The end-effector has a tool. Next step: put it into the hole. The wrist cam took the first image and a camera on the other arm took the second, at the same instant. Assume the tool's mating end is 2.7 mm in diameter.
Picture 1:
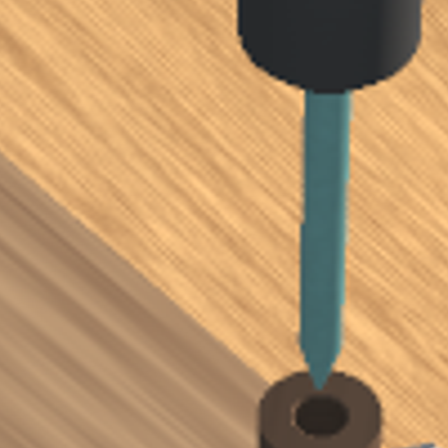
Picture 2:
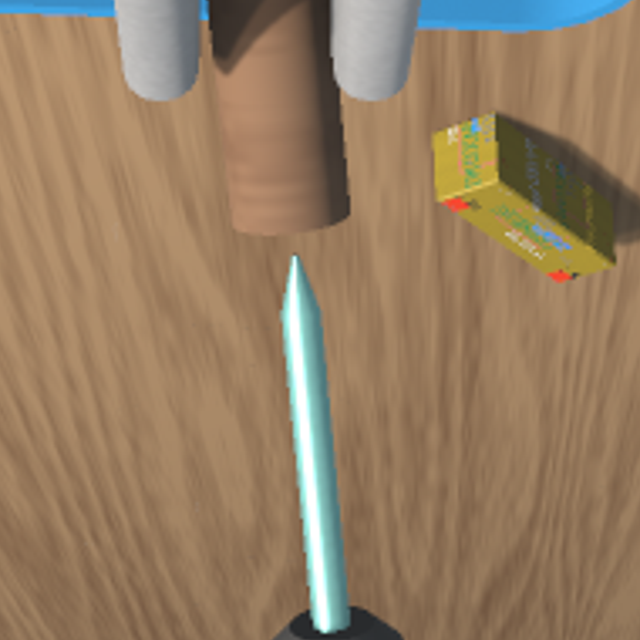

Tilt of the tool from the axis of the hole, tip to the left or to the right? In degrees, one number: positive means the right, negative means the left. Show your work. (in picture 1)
Tip at (319, 387)
30 mm back along its center line: (329, 26)
If it were straight, that would be at (325, 27)
The difference has a component of 3.7 px to the right
At about 17.82 px/mm, that's 3.7 / 17.82 = 0.2 mm
Its tail end leans asin(0.2 / 30) = 0° that way
Answer: 0

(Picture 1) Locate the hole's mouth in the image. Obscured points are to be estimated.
(320, 415)

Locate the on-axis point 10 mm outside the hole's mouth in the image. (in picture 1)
(322, 306)

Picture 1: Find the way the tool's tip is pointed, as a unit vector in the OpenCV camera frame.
[-0.04, 0.70, 0.71]

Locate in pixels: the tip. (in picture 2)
(295, 254)

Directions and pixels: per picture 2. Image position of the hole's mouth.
(291, 218)

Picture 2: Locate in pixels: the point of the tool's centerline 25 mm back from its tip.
(328, 589)

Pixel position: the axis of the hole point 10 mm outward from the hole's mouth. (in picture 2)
(305, 358)

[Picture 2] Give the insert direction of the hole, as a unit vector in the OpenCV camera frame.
[-0.11, -0.93, -0.36]

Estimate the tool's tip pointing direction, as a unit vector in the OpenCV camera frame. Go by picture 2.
[-0.10, -0.93, -0.36]

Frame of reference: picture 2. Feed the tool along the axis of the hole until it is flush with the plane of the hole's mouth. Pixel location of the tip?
(291, 217)

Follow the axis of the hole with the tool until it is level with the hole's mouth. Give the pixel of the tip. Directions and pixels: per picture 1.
(318, 415)

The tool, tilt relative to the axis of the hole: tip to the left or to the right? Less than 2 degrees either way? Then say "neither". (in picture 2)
neither
